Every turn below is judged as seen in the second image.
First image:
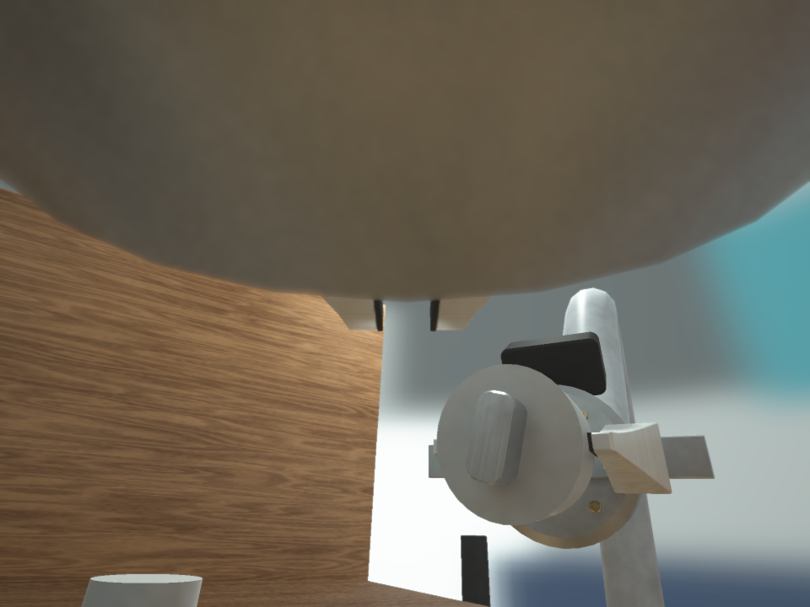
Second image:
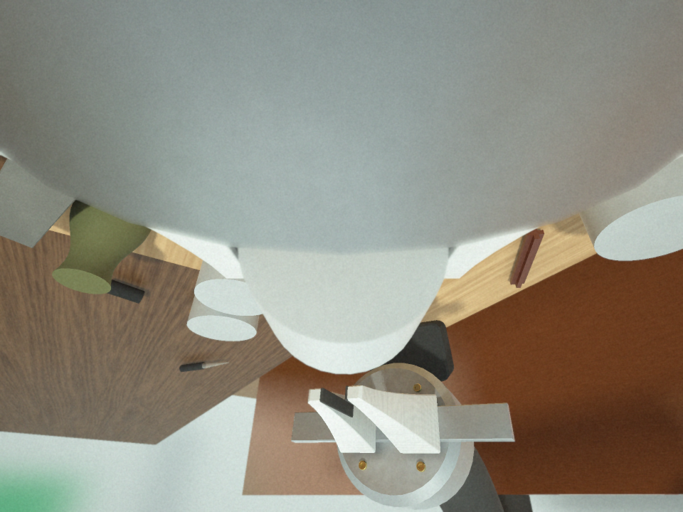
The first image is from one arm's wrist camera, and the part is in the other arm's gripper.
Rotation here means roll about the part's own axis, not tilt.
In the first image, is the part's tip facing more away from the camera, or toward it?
Toward
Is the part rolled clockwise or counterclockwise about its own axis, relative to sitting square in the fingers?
Counterclockwise
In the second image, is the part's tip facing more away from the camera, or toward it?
Away
